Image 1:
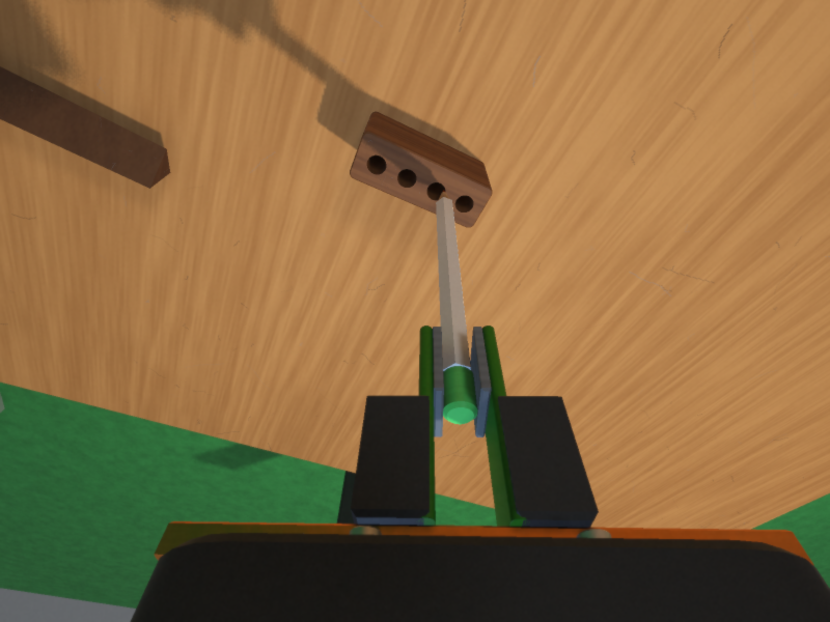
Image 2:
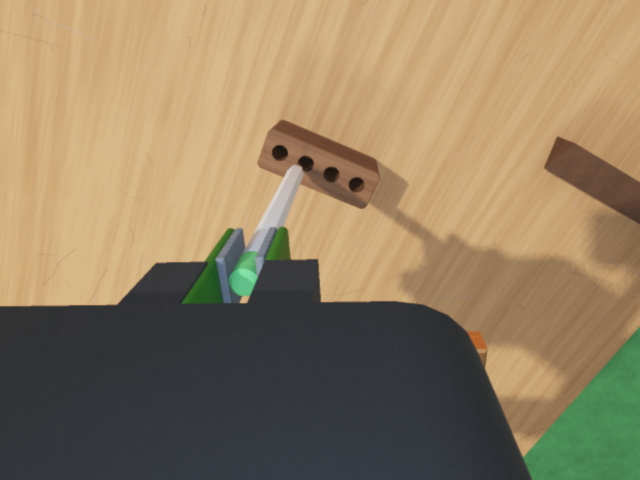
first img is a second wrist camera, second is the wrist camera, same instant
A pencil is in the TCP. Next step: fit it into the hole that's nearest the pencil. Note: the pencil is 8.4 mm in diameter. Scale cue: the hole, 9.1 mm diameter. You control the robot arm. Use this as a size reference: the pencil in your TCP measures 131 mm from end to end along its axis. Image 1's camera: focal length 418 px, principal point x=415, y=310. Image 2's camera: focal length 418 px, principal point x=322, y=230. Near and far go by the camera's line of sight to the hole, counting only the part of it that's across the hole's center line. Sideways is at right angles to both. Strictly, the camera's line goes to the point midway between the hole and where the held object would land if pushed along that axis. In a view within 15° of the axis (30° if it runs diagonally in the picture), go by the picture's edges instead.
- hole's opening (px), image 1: x=436, y=191
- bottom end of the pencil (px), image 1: x=443, y=190
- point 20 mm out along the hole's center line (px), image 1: x=436, y=209
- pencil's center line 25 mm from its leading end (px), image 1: x=445, y=214
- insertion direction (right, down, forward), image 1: [0.02, -0.63, 0.78]
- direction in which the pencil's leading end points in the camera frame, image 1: [0.02, -0.63, 0.78]
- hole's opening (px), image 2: x=305, y=163
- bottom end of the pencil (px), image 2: x=299, y=164
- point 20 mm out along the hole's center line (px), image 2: x=301, y=173
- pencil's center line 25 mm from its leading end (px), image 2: x=293, y=176
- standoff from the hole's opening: 0.2 mm
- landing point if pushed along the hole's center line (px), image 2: x=299, y=164
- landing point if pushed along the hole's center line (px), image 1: x=443, y=190

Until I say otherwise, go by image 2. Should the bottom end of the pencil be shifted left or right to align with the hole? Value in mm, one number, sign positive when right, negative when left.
3.0

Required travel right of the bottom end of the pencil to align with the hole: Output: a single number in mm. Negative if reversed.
3.0

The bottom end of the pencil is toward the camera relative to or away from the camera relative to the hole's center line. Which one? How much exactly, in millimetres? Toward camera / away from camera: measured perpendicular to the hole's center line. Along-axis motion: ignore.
1.9 mm away

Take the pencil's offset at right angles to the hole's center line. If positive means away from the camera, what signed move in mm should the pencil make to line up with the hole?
-1.9 mm
